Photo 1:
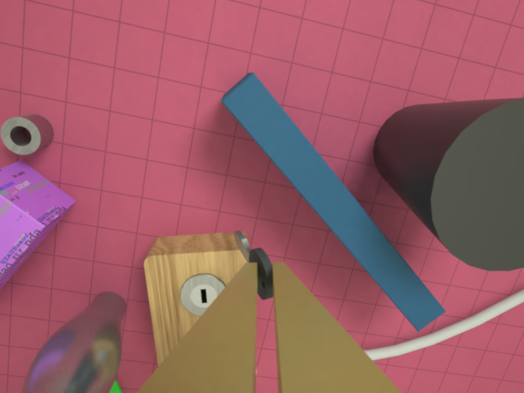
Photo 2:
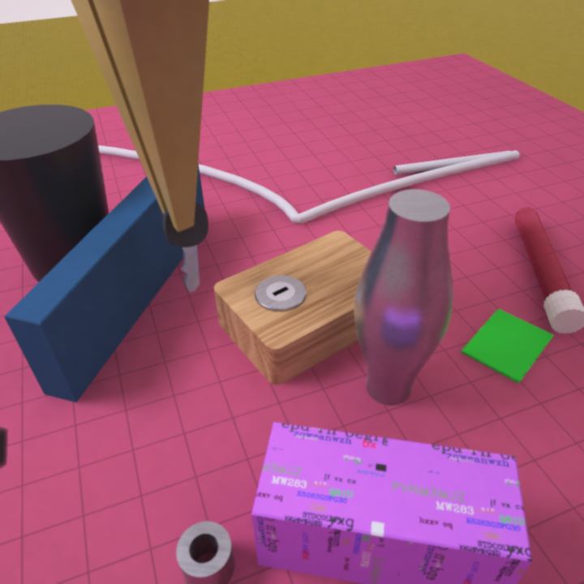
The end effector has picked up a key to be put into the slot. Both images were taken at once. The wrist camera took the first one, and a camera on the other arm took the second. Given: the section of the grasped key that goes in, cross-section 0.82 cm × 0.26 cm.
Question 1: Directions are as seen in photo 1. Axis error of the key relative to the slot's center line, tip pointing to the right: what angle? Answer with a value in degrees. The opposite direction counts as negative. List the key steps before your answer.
Tip at [236, 232]
30 mm back along its center line: [259, 270]
If it were straight, that would be at [237, 260]
The difference has a component of 23.3 px to the right
At about 2.3 px/mm, that's 23.3 / 2.3 = 10.1 mm
Its rear end leans asin(10.1 / 30) = 20° that way, so its tip points to the left
Answer: -20
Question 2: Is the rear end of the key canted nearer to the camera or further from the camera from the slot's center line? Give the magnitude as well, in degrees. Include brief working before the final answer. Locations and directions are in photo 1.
Tip at [236, 232]
30 mm back along its center line: [259, 270]
If it were straight, that would be at [237, 260]
The difference has a component of 11.5 px further from the camera
At about 2.09 px/mm, that's 11.5 / 2.09 = 5.5 mm
Its rear end leans asin(5.5 / 30) = 11° that way, so its tip points nearer to the camera
Answer: Further, 11°
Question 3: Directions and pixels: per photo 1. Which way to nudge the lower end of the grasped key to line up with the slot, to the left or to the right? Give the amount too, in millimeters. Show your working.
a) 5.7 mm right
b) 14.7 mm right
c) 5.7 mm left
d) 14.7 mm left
Tip at [236, 232], slot at [203, 296]
Gap along the axis ≈ 6.2 mm
Pushed straight in, it lands at [236, 228]
Its miss has a component of 28.0 px to the right
Scale that way ≈ 1.9 px/mm
Offset = 28.0 / 1.9 = 14.7 mm
Answer: d
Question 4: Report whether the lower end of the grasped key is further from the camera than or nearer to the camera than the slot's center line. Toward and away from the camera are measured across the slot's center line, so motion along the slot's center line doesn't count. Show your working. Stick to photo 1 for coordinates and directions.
Photo 1: tip at [236, 232], slot at [203, 296]
Photo 2: tip at [191, 291], slot at [280, 291]
Let g be the gap along the axis, d the offset away from photo 1's camera, and s the offset to the right in photo 1
s ≈ 14.7 mm
In photo 1 it looks -31.8 mm out along the axis: 0.53 g + 0.85 d - 0.05 s = -31.8
In photo 2 it looks 1.7 mm out along the axis: 0.75 g + 0.29 d + 0.59 s = 1.7
Solving: g = 6.4 mm, d = -40.5 mm
Answer: Nearer
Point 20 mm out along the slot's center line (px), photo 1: [201, 318]
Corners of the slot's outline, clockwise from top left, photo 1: [200, 289], [205, 288], [207, 302], [201, 303]
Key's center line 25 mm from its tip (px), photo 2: [187, 239]
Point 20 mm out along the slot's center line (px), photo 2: [279, 259]
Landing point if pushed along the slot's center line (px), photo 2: [192, 300]
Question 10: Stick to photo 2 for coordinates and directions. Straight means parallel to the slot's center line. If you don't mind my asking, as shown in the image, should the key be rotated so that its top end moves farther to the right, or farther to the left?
Its top end should move 3° farther to the left.
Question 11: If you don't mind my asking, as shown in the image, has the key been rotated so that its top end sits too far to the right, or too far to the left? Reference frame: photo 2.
Its top end sits 3° too far to the right.
